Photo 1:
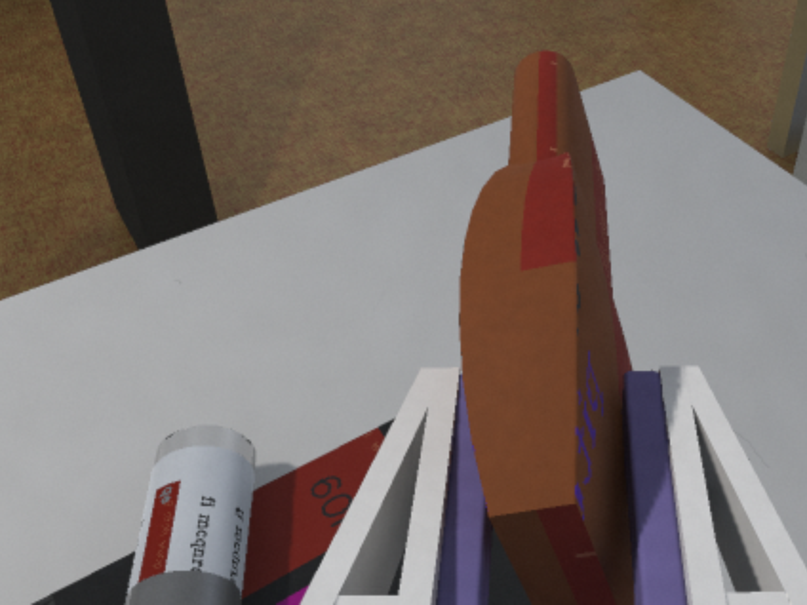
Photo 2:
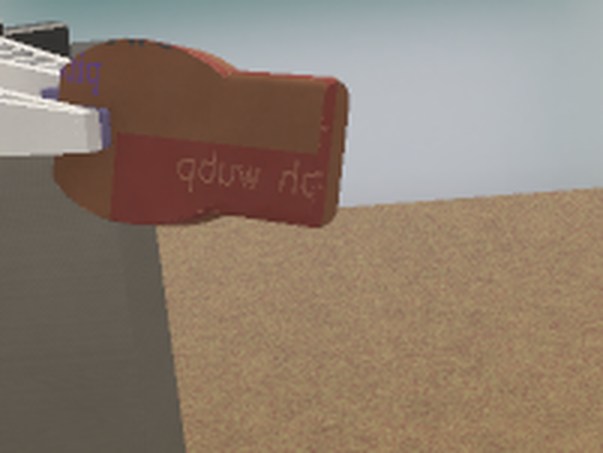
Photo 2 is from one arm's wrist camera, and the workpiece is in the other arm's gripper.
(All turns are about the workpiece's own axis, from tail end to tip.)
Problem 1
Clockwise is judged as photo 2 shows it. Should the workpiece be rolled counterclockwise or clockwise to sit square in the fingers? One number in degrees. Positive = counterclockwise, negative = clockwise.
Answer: 14
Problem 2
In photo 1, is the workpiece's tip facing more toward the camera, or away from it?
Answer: away
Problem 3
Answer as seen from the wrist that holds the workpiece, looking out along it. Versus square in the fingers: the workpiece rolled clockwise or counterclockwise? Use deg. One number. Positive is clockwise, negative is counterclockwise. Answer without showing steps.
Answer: -14
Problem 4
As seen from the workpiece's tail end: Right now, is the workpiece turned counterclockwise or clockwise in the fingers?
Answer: counterclockwise
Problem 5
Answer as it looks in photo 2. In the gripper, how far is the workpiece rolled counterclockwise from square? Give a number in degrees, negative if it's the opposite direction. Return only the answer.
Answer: -14
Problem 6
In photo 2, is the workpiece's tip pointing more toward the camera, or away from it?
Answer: toward
